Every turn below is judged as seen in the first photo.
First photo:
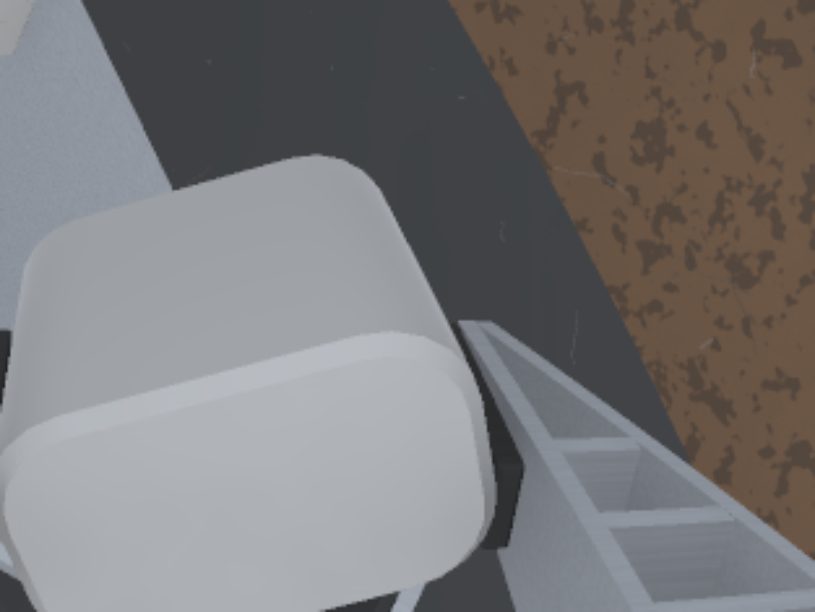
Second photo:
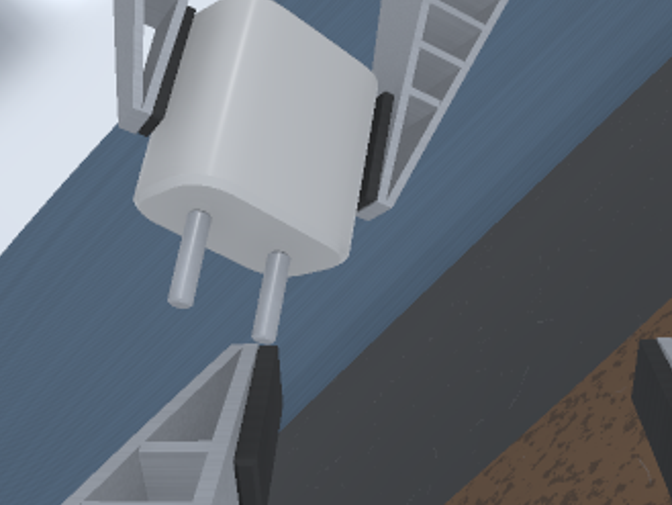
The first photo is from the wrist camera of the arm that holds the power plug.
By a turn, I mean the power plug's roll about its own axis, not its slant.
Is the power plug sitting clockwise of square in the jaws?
No
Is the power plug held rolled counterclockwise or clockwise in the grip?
Counterclockwise
